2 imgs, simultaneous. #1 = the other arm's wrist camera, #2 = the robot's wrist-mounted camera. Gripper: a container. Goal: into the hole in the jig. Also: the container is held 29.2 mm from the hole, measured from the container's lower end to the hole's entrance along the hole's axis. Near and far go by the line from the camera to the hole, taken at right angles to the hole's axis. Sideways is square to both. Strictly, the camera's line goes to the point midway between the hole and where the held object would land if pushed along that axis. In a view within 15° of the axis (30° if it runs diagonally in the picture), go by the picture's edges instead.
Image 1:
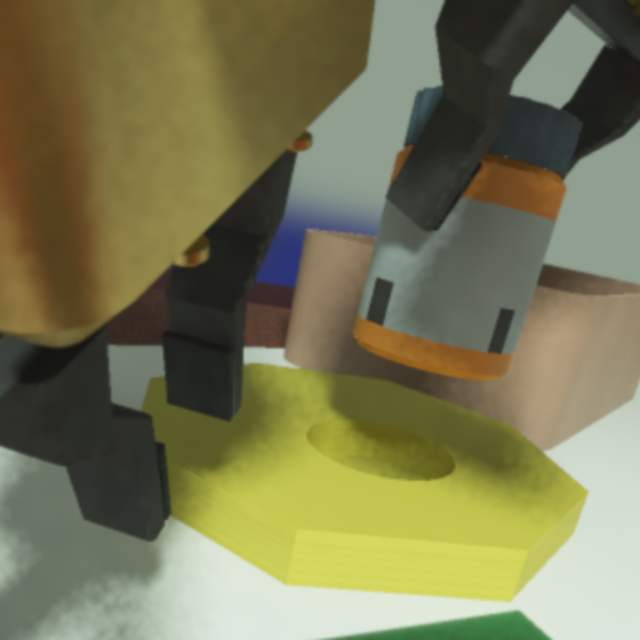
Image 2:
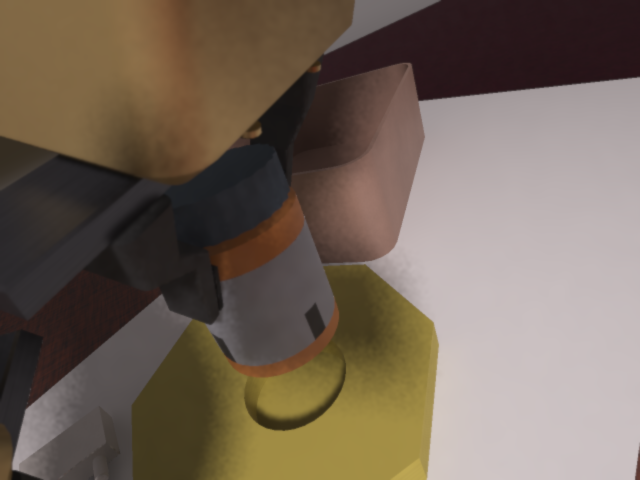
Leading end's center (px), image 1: [427, 358]
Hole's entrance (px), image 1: [380, 447]
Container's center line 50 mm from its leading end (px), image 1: [482, 162]
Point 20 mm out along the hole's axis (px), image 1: [396, 381]
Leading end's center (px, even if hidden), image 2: [283, 330]
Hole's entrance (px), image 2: [294, 377]
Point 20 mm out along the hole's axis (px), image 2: [275, 345]
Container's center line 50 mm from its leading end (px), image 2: [225, 209]
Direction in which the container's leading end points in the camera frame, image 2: [0.30, 0.83, 0.48]
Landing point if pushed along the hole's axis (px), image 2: [310, 379]
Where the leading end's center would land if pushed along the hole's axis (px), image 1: [402, 457]
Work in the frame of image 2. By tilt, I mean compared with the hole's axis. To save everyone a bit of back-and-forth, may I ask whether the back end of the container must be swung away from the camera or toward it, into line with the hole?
Toward
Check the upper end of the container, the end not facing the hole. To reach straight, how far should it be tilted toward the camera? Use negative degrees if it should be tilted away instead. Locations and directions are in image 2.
2°
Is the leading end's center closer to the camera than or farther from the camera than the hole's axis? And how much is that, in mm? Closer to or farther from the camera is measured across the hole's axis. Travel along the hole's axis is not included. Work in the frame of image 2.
Closer, 5.8 mm
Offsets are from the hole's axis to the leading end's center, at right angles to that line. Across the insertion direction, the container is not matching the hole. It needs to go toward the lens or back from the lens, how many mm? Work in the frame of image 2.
Back from the lens, 5.8 mm.
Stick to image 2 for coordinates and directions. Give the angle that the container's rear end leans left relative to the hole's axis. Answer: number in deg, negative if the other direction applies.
-3
